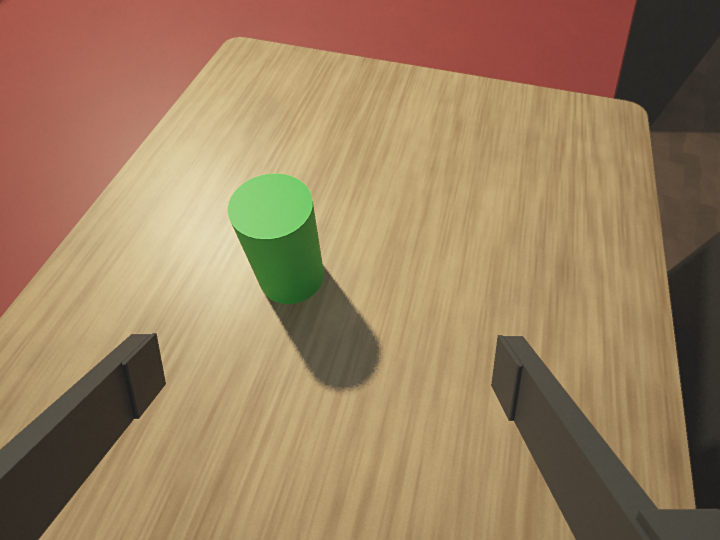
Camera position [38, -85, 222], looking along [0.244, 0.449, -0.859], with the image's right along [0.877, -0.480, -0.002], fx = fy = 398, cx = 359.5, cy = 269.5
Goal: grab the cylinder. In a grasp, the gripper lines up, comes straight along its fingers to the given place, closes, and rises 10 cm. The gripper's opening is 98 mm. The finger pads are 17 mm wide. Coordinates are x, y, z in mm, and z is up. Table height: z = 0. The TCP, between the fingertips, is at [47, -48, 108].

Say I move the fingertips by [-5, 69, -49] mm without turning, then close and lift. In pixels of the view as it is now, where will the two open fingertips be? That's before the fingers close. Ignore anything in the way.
[158, 274] and [364, 275]

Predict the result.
The fingers miss it, and close on air.

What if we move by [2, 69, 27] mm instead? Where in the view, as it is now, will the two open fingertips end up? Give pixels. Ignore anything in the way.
[73, 141] and [383, 142]

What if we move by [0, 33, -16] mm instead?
[157, 295] and [424, 296]

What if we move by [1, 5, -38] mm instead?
[203, 378] and [458, 380]

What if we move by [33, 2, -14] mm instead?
[273, 322] and [555, 323]

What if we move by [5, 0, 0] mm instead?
[179, 350] and [507, 352]

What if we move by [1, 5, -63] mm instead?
[222, 394] and [446, 396]

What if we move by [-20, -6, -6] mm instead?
[106, 416] and [446, 418]

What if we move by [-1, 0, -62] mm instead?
[221, 406] and [450, 407]
